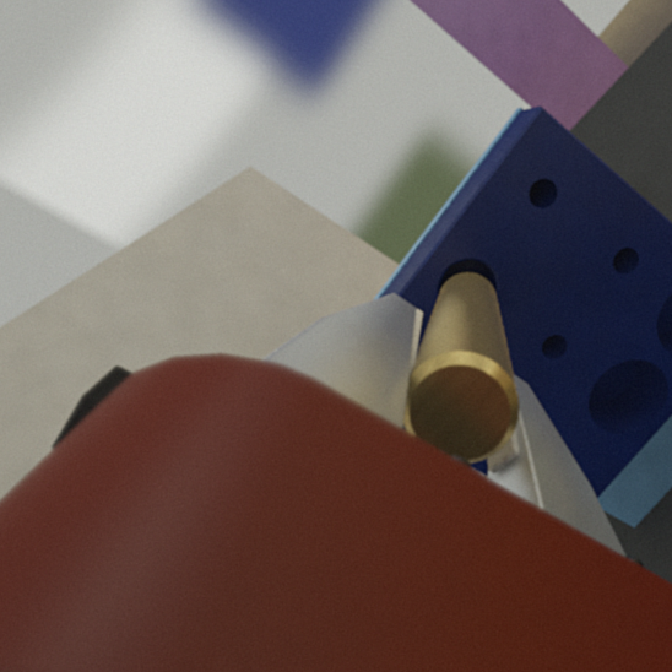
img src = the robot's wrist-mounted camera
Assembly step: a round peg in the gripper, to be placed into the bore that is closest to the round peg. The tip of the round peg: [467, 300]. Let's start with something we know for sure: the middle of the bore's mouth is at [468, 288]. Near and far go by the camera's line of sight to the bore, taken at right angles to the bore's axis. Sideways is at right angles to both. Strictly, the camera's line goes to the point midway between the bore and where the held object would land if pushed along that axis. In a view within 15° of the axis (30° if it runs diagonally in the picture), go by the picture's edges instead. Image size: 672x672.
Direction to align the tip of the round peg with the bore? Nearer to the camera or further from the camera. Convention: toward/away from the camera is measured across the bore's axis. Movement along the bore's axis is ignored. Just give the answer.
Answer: nearer

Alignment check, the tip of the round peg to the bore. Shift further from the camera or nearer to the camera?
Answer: nearer

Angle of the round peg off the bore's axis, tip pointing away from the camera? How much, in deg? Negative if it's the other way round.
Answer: 11

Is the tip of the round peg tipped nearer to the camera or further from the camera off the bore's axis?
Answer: further

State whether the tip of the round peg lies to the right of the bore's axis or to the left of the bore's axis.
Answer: left

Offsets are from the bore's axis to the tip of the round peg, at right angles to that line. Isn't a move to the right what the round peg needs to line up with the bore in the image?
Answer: Yes

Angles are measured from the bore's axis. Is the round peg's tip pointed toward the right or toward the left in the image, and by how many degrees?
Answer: Toward the right, 6°

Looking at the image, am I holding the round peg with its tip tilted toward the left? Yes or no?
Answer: No
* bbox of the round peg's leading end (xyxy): [443, 276, 492, 323]
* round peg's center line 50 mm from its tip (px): [464, 340]
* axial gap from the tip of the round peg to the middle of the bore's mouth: 7.4 mm
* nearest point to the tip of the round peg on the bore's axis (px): [471, 294]
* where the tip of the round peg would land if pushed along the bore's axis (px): [465, 293]
